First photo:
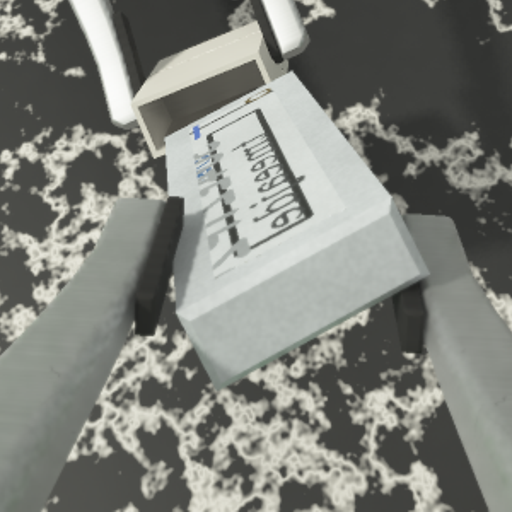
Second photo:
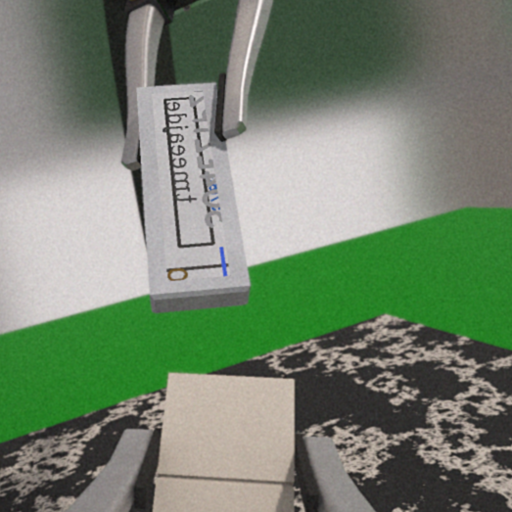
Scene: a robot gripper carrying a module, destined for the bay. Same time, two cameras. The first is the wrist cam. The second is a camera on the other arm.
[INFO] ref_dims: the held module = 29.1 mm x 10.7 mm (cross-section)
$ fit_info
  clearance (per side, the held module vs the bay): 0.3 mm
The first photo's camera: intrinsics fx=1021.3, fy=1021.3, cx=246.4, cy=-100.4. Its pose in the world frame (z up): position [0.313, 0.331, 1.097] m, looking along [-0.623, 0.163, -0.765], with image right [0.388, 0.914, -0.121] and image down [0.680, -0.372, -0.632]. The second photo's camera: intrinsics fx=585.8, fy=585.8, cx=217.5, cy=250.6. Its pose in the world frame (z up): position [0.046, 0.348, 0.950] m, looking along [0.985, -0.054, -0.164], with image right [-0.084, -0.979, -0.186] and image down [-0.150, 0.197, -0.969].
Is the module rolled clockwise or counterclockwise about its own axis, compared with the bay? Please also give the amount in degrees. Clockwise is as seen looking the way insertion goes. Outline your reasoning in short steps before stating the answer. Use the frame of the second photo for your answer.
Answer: Across its tip, its midline runs from x=155, y=306 to x=245, y=298
Matched to the bay, that would run from x=155, y=308 to x=245, y=297
So it's rolled about 4° counterclockwise
Answer: counterclockwise, 4°
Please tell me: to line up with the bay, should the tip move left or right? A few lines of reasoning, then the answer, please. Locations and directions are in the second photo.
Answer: Tip at x=200, y=302, bay at x=231, y=385
Gap along the axis ≈ 24.9 mm
Pushed straight in, it lands at x=193, y=384
Its miss has a component of 38.3 px left
Scale that way ≈ 3.72 px/mm
Offset = 38.3 / 3.72 = 10.3 mm
Answer: right
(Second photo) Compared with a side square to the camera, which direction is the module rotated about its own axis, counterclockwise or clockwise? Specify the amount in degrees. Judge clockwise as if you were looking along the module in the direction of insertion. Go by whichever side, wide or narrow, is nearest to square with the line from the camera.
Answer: counterclockwise, 3°
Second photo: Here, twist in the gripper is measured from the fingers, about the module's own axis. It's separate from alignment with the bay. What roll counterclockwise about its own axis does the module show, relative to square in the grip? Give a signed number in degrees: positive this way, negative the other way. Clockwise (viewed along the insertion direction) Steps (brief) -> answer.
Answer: Across its tip, its midline runs from x=155, y=306 to x=245, y=298
Square in the fingers, that would run from x=162, y=316 to x=241, y=288
So it's rolled about 29° counterclockwise
Answer: 29
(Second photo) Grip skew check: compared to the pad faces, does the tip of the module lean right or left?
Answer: right
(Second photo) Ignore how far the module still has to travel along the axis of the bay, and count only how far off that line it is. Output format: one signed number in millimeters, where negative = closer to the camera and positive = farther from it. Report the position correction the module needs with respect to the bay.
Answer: -1.8
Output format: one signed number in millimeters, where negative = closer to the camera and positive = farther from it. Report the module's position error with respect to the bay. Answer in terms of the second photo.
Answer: 1.8
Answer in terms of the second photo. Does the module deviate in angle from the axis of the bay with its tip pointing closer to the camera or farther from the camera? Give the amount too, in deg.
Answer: closer, 1°
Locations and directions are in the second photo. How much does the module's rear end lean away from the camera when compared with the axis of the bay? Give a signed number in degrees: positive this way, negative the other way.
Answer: 1
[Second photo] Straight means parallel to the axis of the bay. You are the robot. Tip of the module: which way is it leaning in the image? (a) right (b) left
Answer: a
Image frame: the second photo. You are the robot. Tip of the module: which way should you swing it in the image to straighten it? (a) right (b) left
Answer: b
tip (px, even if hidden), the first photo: x=240, y=125
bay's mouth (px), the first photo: x=205, y=105
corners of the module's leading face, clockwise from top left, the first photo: x=172, y=138, x=288, y=77, x=306, y=113, x=191, y=174
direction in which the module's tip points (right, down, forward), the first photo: [-0.10, -0.01, 1.00]
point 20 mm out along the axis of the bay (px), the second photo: x=235, y=317
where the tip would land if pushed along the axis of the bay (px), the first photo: x=249, y=93
